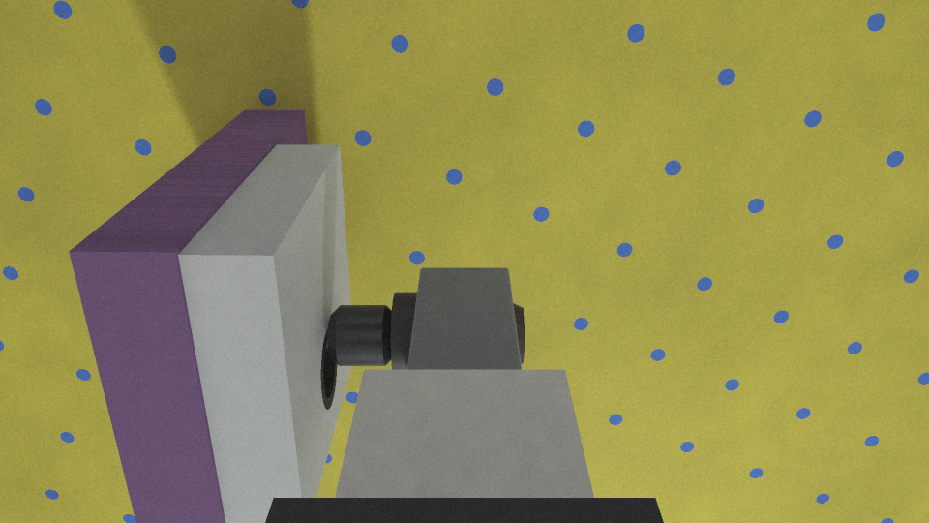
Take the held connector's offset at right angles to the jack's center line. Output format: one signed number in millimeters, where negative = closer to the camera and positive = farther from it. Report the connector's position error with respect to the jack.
-4.4

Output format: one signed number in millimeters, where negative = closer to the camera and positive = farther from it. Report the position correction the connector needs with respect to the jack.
4.4

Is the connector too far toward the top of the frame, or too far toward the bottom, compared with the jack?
Too far toward the top

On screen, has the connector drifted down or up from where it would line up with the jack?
Up

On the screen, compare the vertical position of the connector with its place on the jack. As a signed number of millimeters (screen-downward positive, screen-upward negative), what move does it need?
+7.1 mm
